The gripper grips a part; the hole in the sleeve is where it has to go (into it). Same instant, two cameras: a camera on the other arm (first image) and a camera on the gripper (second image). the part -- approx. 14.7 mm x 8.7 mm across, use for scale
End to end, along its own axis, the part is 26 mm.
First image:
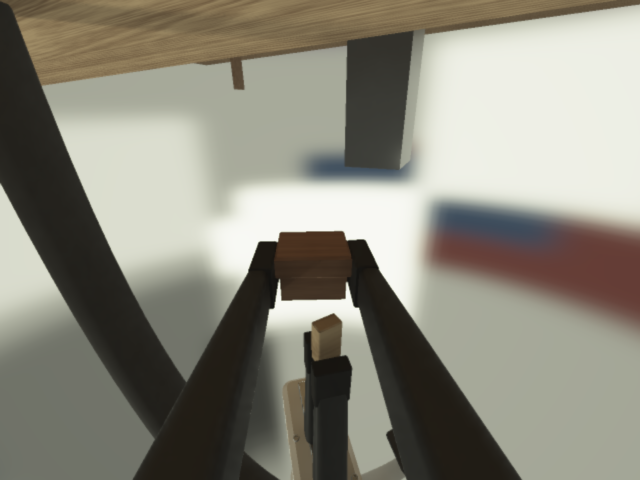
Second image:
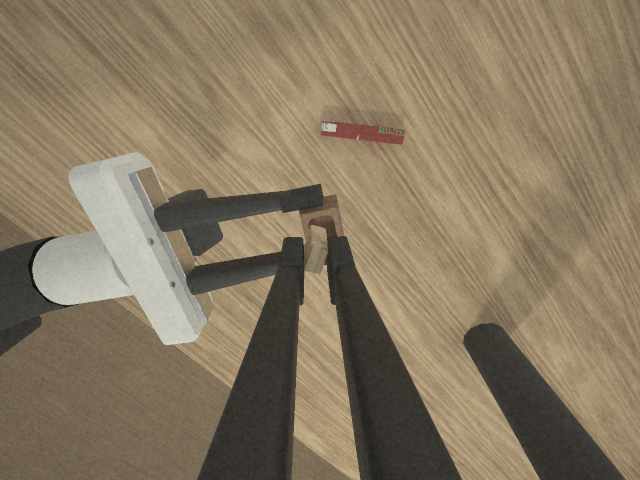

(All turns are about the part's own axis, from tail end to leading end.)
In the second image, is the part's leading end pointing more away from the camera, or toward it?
Away
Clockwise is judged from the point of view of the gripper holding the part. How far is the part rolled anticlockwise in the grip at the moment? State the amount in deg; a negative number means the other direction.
-17.3
